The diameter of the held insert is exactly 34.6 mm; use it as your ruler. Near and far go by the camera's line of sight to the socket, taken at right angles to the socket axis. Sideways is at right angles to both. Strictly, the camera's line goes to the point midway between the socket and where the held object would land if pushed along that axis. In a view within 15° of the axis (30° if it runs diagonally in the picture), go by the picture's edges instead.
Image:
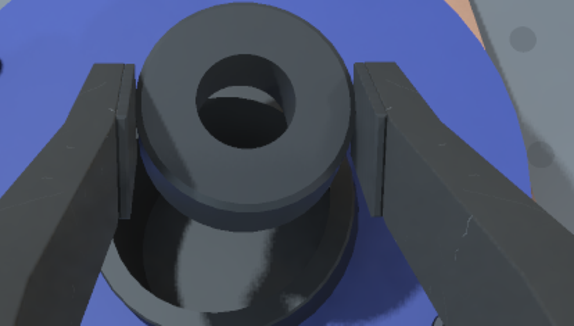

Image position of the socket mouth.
(217, 199)
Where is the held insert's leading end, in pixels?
(241, 129)
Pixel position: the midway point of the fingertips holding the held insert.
(244, 109)
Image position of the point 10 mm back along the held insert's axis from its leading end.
(244, 110)
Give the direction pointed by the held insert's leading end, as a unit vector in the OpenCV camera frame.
[-0.01, 0.42, 0.91]
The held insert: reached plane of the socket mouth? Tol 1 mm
no
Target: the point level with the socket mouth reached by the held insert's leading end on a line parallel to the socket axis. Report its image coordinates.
(257, 166)
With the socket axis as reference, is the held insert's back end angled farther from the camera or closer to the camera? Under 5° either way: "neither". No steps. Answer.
closer
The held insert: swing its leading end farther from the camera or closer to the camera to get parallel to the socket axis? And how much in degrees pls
closer, 11°
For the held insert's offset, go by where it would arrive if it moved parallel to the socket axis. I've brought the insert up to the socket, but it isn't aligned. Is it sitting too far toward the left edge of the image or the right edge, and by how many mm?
The right edge, 9.0 mm
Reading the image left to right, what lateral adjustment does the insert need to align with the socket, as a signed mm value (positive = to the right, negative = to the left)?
-9.0 mm
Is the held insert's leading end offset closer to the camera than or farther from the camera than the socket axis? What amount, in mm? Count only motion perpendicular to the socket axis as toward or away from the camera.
farther, 2.2 mm
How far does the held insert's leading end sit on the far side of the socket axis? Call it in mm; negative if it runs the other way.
2.2
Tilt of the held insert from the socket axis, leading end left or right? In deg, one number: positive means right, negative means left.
-9
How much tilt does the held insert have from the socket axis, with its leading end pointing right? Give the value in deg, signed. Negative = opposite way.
-9
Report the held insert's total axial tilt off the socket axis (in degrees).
14°
